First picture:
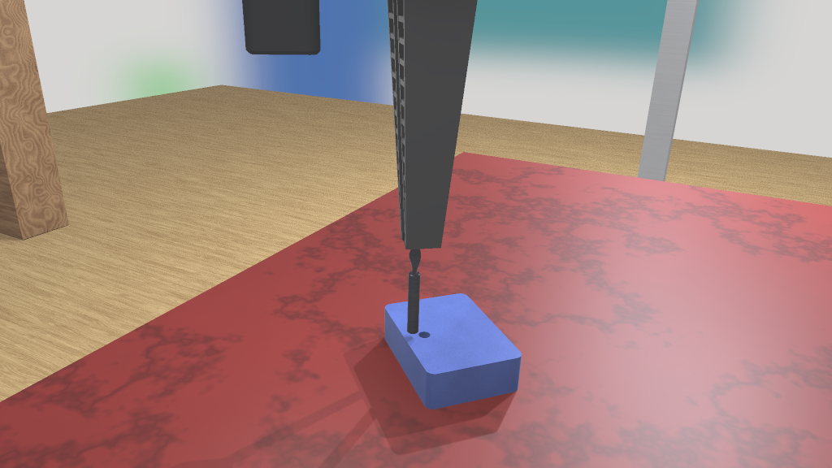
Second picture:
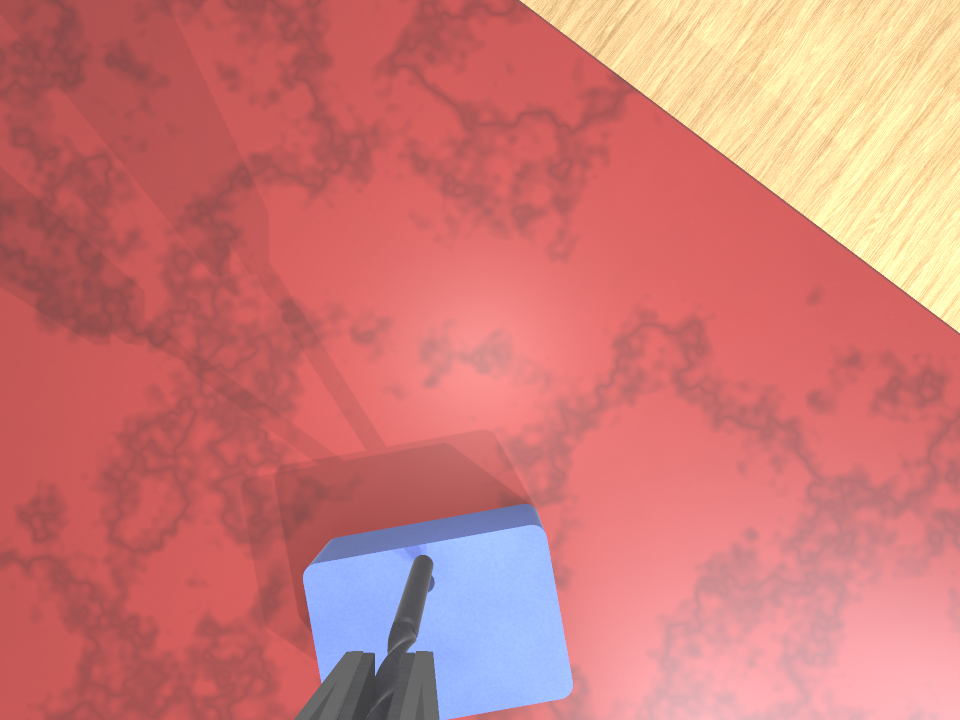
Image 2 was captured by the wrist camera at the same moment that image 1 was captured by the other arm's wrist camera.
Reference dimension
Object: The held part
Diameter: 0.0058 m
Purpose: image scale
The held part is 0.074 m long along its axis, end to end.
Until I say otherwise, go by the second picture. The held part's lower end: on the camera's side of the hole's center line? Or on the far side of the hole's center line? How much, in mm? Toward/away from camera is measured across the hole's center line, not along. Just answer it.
Camera's side, 5.9 mm

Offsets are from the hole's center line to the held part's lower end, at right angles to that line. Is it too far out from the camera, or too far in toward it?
Too far in toward the camera, 5.9 mm.
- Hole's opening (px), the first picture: (424, 334)
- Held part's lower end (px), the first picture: (412, 331)
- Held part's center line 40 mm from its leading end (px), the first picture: (414, 260)
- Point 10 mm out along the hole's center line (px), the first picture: (425, 317)
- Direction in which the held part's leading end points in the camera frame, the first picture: [-0.03, 0.93, 0.37]
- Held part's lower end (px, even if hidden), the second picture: (423, 564)
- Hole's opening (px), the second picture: (423, 582)
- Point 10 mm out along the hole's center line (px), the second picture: (419, 600)
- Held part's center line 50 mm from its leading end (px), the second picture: (389, 687)
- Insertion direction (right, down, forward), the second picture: [0.00, 0.00, 1.00]
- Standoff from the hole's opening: 2.3 mm
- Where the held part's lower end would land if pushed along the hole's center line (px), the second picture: (424, 561)
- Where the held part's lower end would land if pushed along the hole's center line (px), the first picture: (412, 335)

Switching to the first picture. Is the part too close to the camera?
Yes.

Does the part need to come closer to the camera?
No.
